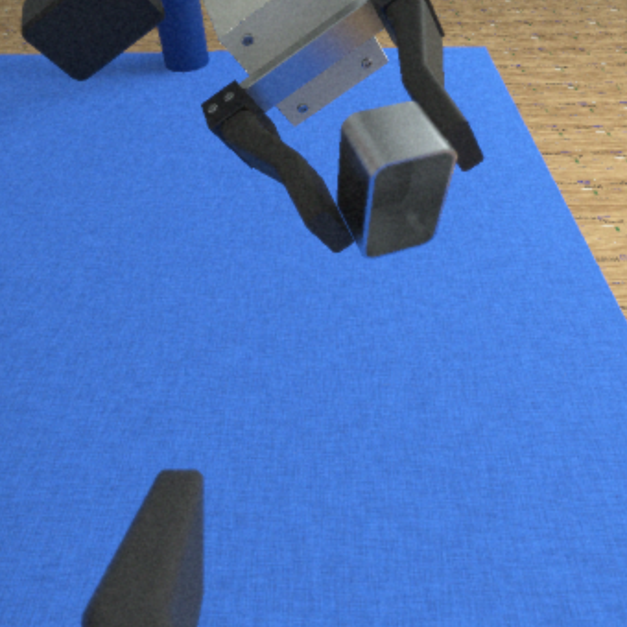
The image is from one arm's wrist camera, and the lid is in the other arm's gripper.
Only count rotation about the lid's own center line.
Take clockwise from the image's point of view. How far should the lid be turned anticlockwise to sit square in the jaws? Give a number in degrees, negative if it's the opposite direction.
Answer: 31

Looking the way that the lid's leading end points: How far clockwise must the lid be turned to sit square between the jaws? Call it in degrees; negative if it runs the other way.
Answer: 31

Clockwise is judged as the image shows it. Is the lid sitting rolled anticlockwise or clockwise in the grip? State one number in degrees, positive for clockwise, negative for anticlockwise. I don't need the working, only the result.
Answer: 31

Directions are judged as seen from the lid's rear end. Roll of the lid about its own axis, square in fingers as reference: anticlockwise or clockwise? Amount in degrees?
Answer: Anticlockwise, 31°
